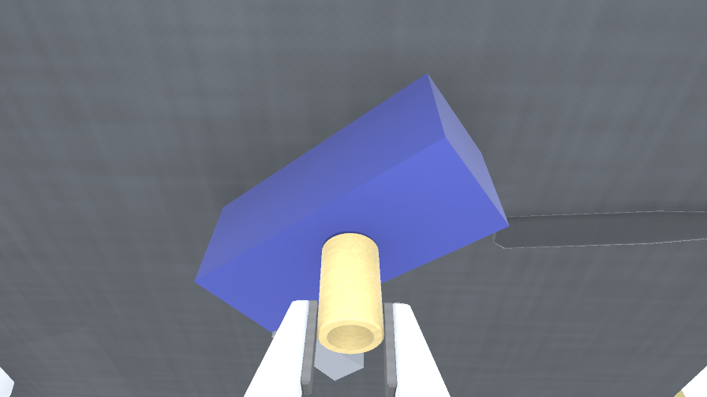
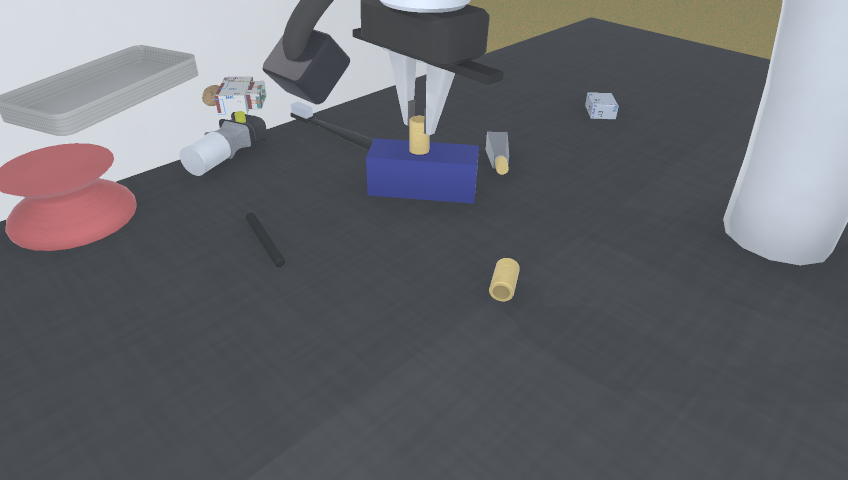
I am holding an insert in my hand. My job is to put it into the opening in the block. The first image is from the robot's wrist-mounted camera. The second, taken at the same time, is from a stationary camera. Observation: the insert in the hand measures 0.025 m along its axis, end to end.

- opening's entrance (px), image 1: (350, 251)
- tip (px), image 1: (350, 252)
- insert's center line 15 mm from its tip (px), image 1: (350, 299)
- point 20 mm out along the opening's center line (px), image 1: (347, 314)
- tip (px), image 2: (419, 150)
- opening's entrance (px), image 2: (419, 150)
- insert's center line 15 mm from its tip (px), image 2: (419, 132)
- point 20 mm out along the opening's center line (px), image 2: (419, 126)
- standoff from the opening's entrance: 0.04 cm
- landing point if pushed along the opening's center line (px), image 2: (419, 150)
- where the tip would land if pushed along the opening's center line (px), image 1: (350, 251)
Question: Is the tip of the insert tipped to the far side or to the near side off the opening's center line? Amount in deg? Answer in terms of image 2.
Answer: 2.1° to the near side
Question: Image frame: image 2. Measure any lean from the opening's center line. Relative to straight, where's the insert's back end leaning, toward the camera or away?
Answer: It's leaning away from the camera.
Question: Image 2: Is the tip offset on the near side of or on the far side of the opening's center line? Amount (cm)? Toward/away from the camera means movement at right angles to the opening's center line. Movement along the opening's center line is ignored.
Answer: 0.00 cm
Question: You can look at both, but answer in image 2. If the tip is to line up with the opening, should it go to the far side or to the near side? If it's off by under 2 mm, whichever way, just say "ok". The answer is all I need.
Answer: ok
